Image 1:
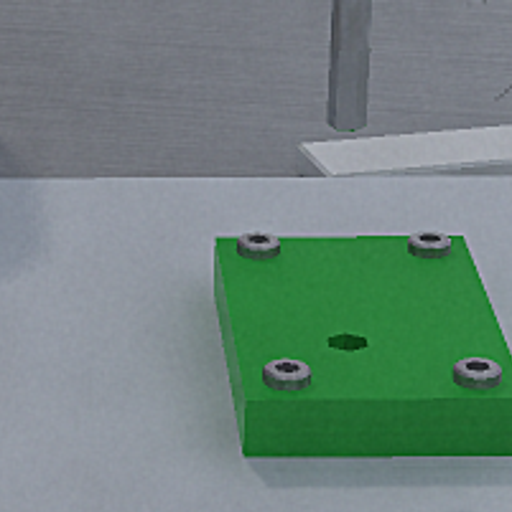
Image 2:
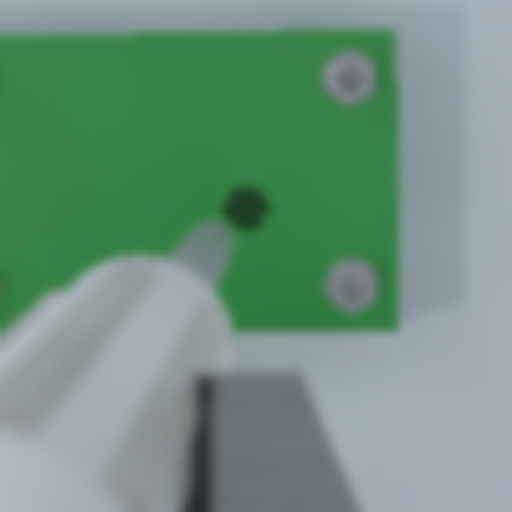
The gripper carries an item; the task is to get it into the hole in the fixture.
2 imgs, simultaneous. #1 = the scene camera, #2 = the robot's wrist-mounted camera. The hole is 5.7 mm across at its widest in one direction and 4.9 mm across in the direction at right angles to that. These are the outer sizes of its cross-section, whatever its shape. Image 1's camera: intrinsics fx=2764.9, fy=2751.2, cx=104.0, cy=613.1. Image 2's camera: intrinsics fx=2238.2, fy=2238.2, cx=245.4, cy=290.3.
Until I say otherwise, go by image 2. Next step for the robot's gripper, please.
Tilt the item's back end 3° right, pivoting on its tip. Roll it 18° clockwise, as seen from its back end. Shift the item 3 mm right and 1 mm up in the image. Then slide it straight in.
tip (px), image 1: (346, 126)
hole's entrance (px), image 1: (347, 342)
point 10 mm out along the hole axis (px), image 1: (351, 268)
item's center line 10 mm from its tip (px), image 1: (350, 46)
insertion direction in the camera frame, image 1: [-0.01, 0.87, 0.48]
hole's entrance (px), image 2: (246, 209)
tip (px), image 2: (212, 242)
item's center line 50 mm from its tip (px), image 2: (172, 302)
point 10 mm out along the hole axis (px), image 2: (246, 216)
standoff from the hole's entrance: 27 mm
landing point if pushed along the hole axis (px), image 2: (217, 219)
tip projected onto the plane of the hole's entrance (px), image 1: (335, 332)

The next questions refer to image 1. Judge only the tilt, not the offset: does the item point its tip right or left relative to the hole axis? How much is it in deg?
0°

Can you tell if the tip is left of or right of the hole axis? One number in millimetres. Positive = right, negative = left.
-2
